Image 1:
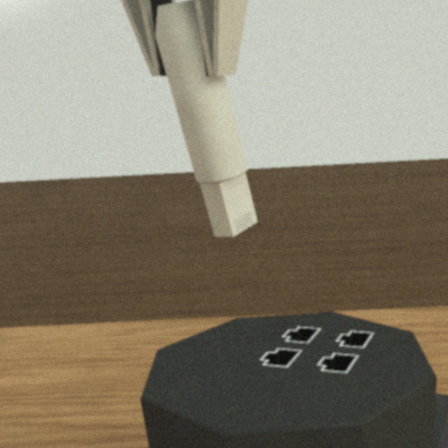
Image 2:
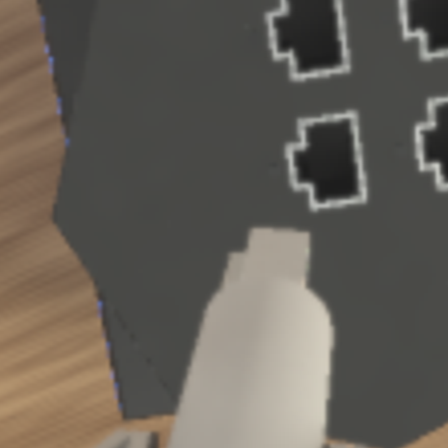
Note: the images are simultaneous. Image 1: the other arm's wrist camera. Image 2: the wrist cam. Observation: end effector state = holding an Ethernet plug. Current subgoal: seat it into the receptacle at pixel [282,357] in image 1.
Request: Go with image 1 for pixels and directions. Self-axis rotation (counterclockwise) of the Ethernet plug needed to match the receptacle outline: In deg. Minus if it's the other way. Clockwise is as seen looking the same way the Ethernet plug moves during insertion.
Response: 13
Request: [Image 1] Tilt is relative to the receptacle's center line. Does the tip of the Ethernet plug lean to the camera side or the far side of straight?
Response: It leans to the far side, by 3°.
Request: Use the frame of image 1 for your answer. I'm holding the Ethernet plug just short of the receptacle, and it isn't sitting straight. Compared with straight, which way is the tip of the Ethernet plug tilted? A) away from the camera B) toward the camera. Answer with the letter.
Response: A
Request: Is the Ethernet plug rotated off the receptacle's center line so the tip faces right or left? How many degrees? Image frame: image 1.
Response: right, 9 degrees
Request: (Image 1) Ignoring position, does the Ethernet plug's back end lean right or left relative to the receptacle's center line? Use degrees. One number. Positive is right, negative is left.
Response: -9
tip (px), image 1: (236, 229)
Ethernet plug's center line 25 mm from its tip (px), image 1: (212, 138)
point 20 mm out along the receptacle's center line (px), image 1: (277, 295)
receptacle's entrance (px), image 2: (332, 161)
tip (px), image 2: (277, 275)
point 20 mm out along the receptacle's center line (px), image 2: (342, 192)
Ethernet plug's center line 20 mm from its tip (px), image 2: (263, 357)
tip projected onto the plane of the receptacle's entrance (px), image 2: (272, 195)
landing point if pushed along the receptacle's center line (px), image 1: (249, 359)
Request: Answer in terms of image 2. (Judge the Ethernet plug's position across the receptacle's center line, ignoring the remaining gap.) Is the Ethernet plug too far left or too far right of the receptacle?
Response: left
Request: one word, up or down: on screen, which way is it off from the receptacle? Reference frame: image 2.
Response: down
